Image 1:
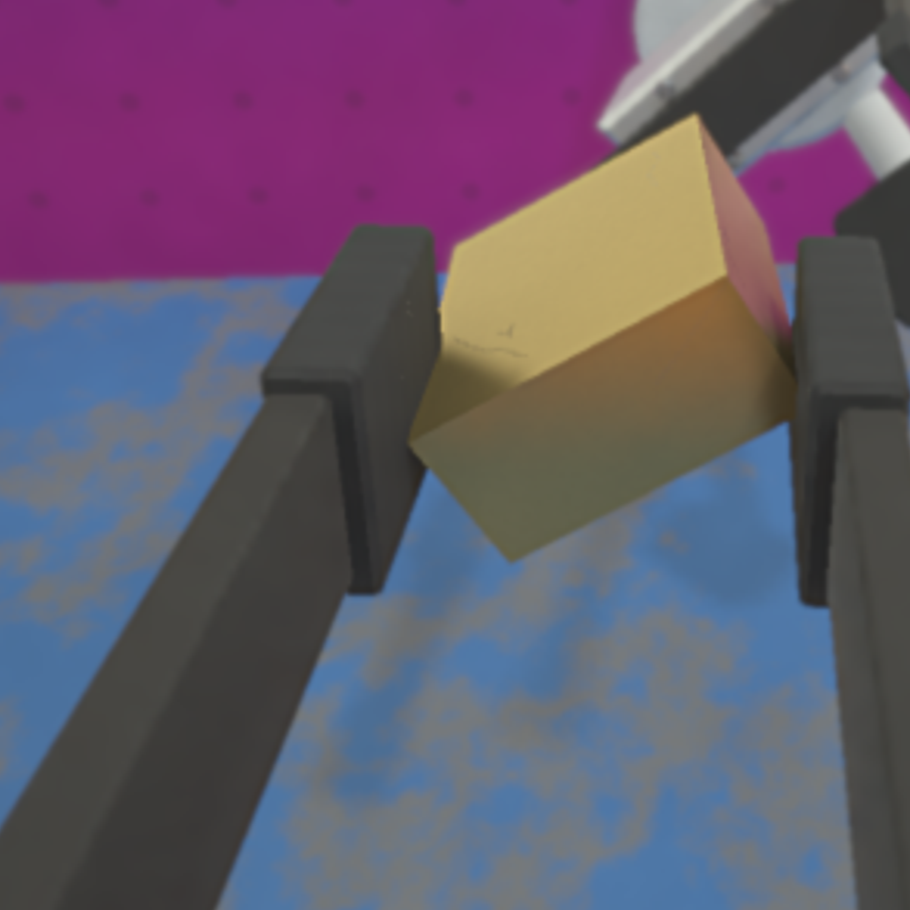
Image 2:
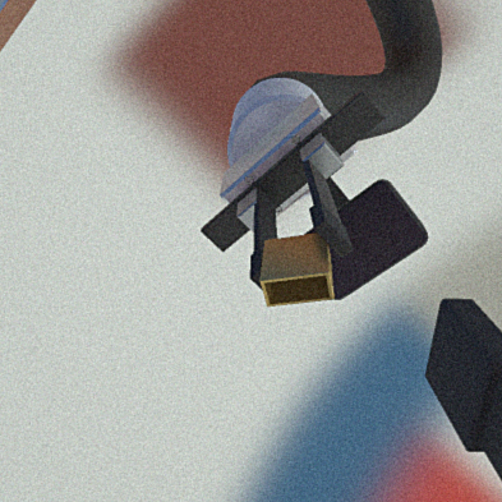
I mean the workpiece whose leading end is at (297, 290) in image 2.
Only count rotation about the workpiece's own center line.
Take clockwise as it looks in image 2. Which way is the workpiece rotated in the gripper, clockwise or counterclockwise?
Clockwise

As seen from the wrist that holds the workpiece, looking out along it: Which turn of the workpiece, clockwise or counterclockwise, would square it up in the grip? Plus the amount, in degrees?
Clockwise, 30°

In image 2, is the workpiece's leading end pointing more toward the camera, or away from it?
Toward
